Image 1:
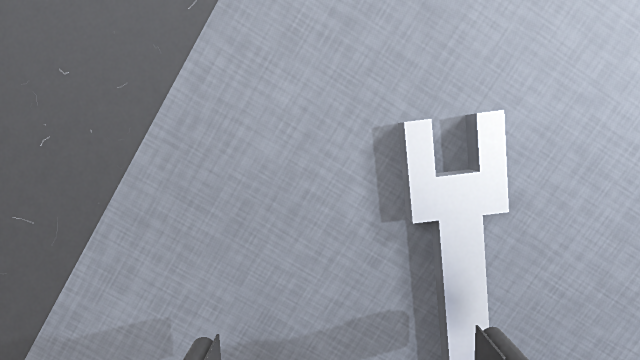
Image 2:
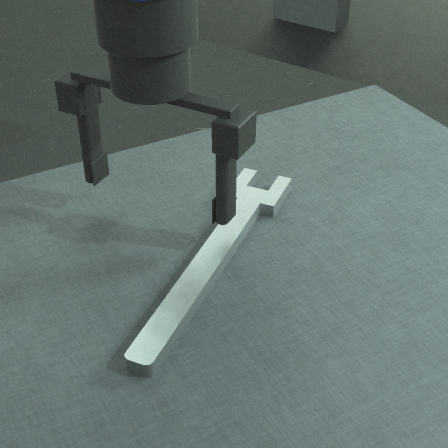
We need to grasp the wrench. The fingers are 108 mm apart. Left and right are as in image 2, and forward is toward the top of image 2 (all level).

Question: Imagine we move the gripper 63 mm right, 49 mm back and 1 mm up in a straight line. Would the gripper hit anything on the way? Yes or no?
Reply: No
